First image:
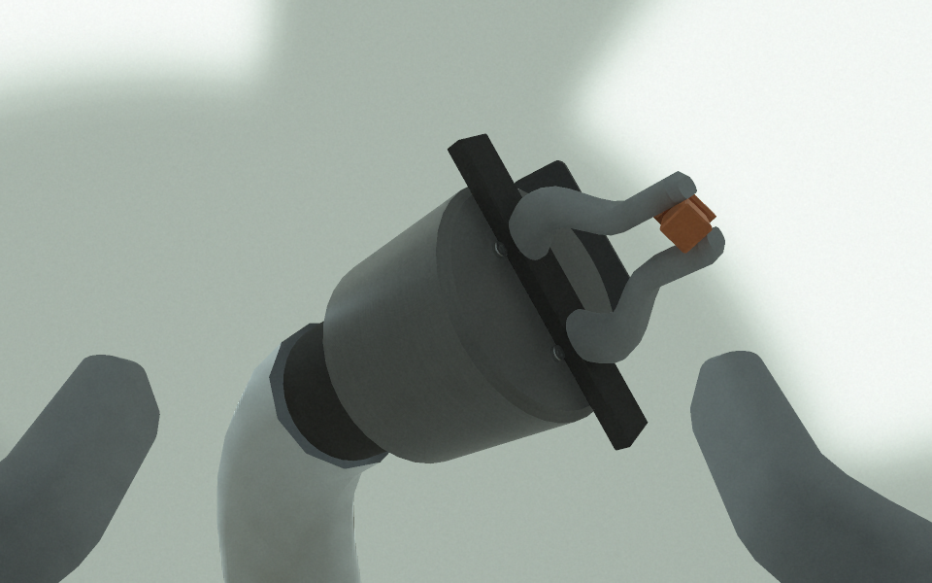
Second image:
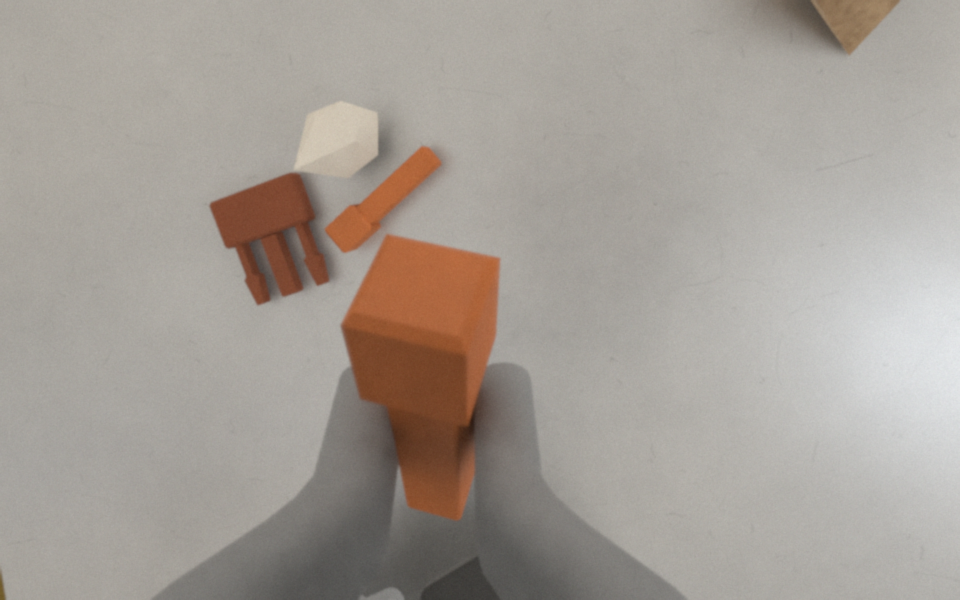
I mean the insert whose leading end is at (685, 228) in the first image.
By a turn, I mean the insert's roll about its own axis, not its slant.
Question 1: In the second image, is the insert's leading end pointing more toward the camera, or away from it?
Away
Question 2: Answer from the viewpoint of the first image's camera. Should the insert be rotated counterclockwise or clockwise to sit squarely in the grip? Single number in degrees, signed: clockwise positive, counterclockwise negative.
15.9
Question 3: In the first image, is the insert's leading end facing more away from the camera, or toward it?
Toward
